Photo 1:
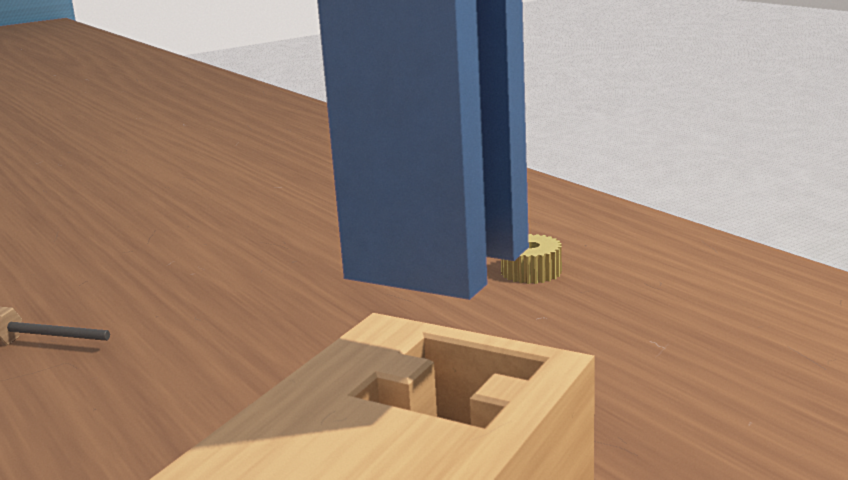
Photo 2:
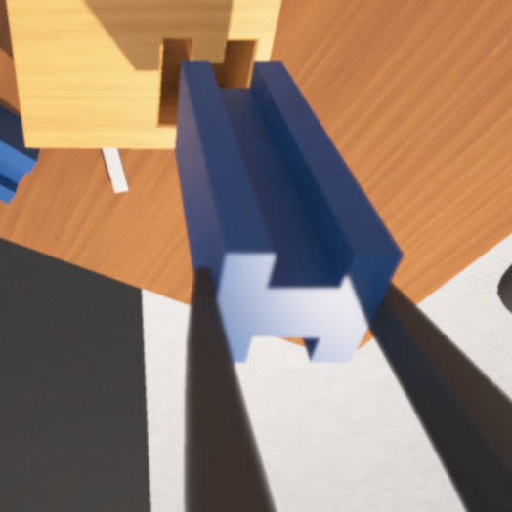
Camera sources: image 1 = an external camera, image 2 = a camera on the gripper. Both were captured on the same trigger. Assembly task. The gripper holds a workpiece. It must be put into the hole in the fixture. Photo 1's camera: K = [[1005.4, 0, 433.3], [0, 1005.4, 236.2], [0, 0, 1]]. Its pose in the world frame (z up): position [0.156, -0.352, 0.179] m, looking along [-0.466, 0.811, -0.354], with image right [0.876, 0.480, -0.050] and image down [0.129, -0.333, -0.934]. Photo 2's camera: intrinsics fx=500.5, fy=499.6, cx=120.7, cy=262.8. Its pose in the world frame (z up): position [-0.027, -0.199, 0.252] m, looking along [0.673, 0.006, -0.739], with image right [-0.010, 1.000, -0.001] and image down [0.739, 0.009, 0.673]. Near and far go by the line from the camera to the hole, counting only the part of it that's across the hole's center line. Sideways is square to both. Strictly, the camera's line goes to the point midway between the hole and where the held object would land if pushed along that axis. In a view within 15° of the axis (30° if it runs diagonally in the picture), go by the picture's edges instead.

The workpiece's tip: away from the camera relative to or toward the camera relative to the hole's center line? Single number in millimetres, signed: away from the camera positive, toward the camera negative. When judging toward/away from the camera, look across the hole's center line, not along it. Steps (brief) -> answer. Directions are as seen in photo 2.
Photo 2: tip at (224, 108), hole at (204, 85)
Photo 1: tip at (438, 263), hole at (451, 375)
Let g be the gap along the axis, d the offset away from photo 2's camera, and s the offset to the right in photo 2
s ≈ 4.4 mm
In photo 2 it looks 9.4 mm out along the axis: 0.41 g + 0.91 d - 0.02 s = 9.4
In photo 1 it looks 26.2 mm out along the axis: 0.88 g - 0.04 d + 0.48 s = 26.2
Solving: g = 27.3 mm, d = -1.9 mm
So: -1.9

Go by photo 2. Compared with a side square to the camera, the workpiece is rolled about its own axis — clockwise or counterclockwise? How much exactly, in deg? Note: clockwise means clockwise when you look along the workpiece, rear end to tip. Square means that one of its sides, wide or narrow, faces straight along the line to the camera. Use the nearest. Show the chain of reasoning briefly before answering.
Across its tip, its midline runs from (177, 108) to (271, 108)
Square to the camera, that would run from (180, 126) to (270, 89)
So it's rolled about 25° clockwise
So: clockwise, 25 degrees

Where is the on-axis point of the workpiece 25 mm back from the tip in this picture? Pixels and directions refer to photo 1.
(432, 160)

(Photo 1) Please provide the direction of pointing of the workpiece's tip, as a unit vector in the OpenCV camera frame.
[0.06, 0.93, 0.35]

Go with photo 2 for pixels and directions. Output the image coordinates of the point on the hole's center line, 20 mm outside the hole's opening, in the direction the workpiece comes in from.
(211, 108)

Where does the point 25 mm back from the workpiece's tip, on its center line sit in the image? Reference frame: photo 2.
(236, 144)

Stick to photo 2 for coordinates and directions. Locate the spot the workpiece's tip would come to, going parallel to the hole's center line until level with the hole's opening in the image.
(213, 76)

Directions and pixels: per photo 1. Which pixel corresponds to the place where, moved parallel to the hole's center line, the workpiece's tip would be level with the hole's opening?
(444, 367)
